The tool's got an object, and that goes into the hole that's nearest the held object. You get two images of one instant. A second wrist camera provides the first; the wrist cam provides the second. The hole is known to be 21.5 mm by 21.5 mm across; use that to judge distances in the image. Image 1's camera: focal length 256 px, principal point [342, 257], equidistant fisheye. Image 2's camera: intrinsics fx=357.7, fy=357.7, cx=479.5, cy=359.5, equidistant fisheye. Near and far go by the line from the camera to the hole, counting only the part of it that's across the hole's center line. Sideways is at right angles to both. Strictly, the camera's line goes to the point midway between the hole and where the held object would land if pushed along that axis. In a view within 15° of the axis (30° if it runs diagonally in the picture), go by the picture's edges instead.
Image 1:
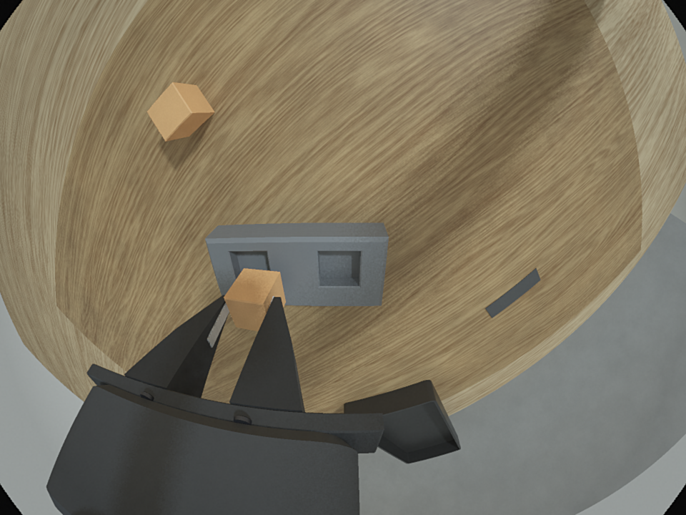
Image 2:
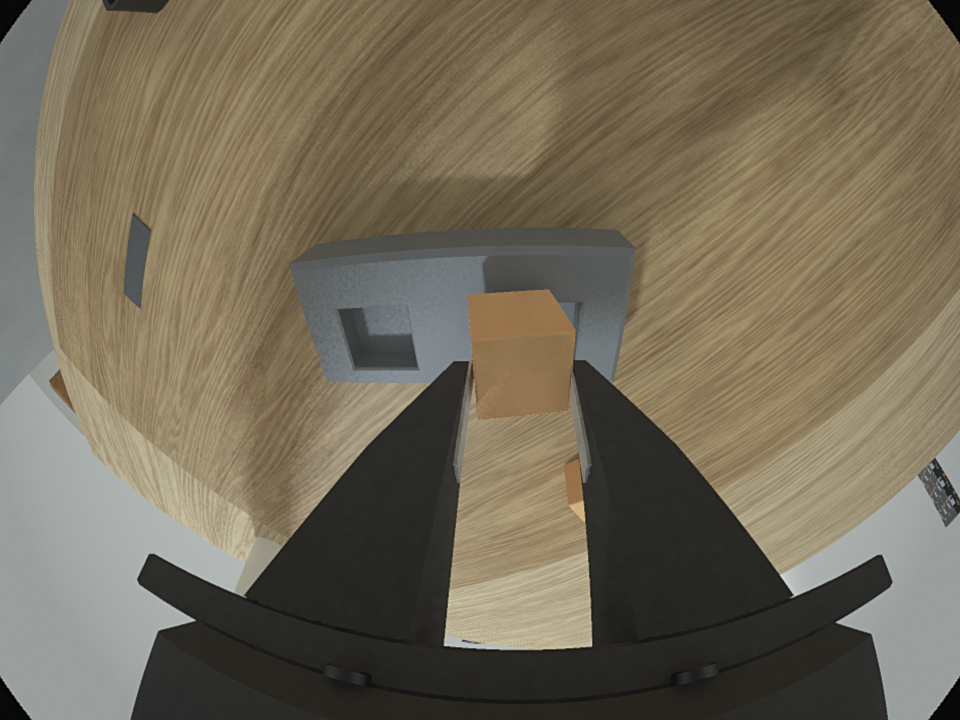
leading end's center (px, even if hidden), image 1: [265, 284]
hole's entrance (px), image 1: [250, 269]
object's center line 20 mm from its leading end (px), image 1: [250, 311]
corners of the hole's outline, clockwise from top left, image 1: [228, 252], [266, 251], [272, 286], [237, 285]
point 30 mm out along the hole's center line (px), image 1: [231, 305]
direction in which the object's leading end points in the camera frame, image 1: [0.14, -0.56, 0.82]
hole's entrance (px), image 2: [540, 337]
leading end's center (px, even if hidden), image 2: [509, 327]
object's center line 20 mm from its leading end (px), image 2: [521, 369]
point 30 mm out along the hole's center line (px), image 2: [549, 412]
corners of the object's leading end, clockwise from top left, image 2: [469, 296], [546, 290], [544, 356], [474, 362]
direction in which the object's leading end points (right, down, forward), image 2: [-0.06, -0.52, 0.85]
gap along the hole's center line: 5.1 mm
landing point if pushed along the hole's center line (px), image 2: [509, 318]
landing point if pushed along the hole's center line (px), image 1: [267, 279]
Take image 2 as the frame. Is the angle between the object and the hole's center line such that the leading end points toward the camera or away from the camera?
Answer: away
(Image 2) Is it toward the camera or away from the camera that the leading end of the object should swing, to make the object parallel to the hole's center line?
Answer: toward
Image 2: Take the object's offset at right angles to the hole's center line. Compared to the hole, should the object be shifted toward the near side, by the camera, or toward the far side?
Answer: Toward the far side, 6.9 mm.
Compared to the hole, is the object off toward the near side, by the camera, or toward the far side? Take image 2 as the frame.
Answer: Toward the near side, 6.9 mm.
